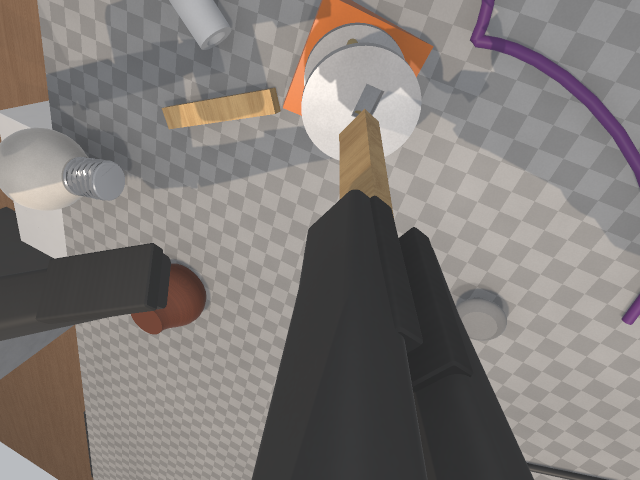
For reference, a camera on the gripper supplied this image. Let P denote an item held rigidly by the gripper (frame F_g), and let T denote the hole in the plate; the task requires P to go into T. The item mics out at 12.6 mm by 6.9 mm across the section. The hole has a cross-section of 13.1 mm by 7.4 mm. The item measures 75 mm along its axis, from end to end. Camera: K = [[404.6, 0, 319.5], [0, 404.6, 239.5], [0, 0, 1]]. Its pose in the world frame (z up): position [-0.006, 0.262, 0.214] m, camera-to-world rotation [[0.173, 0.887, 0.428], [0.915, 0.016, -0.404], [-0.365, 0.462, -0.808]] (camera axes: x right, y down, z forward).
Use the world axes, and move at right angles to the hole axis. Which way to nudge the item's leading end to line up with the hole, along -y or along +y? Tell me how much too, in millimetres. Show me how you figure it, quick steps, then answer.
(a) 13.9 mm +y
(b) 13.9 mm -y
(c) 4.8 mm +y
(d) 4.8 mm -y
Move right ≈ 5.0 mm, along [-0.09, 0.95, -0.31]
Move farther from the camera ≈ 1.1 mm, along [0.97, 0.01, -0.24]
y: 5.0 × 0.95 + 1.1 × 0.01 = 4.8 mm
Answer: c
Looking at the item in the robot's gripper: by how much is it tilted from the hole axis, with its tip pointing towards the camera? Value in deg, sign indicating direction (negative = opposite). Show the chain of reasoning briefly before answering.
Tip at (358, 127)
30 mm back along its center line: (362, 176)
If it were straight, that would be at (366, 170)
The difference has a component of 5.0 px farther from the camera
At about 2.97 px/mm, that's 5.0 / 2.97 = 1.7 mm
Its back end leans asin(1.7 / 30) = 3° that way, so its tip points closer to the camera
Answer: 3
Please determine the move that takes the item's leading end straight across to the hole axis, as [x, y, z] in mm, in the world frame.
[0.7, 4.7, -1.8]
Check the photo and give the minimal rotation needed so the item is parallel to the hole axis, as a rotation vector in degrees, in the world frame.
[-2, -3, 2]
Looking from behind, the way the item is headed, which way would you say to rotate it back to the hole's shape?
Counterclockwise.
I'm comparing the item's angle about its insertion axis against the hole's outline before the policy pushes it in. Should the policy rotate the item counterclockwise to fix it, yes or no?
Yes.
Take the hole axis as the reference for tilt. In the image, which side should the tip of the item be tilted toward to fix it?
Left
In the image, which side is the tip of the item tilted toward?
Right
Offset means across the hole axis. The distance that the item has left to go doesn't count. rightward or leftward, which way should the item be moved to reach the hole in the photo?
rightward
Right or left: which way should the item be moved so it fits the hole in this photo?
right
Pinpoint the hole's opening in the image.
(367, 103)
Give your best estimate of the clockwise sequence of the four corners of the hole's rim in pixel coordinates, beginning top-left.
(366, 84), (384, 92), (368, 122), (351, 115)
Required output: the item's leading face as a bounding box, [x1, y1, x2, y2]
[339, 108, 378, 145]
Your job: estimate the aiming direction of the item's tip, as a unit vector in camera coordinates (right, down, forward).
[0.03, -0.68, 0.73]
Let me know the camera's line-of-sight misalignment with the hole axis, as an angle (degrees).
22°
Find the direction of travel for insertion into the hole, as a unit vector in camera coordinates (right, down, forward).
[0.00, -0.63, 0.77]
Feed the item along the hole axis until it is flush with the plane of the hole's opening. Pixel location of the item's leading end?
(354, 104)
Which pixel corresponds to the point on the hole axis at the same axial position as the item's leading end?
(373, 127)
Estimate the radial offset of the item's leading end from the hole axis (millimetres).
5.1 mm
